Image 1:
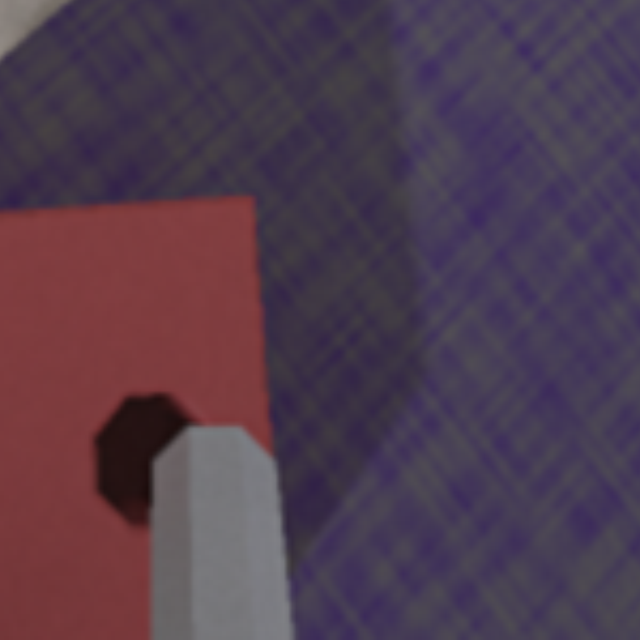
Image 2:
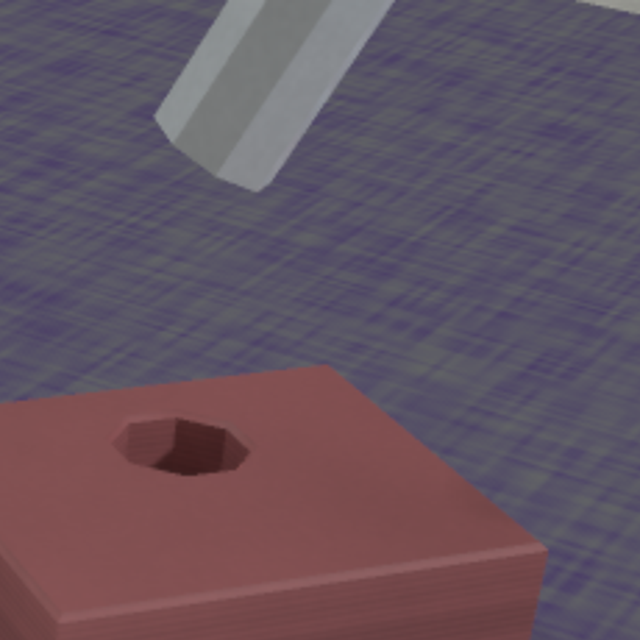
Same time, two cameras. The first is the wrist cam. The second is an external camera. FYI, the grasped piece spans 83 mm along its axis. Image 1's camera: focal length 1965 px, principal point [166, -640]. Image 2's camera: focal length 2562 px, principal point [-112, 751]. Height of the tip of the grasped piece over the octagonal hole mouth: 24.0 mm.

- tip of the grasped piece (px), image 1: [214, 487]
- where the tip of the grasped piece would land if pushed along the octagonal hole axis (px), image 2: [177, 442]
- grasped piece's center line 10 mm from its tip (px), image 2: [288, 35]
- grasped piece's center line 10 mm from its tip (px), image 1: [217, 567]
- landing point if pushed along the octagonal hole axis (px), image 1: [153, 454]
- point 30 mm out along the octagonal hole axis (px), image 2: [226, 69]
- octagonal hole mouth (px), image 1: [153, 459]
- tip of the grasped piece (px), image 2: [212, 149]
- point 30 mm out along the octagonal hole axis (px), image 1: [232, 503]

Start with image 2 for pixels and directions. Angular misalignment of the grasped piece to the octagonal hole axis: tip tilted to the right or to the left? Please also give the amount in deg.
26 degrees left

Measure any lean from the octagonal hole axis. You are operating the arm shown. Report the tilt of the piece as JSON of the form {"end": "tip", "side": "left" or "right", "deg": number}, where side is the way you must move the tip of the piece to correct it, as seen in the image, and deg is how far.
{"end": "tip", "side": "right", "deg": 26}
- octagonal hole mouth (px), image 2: [181, 442]
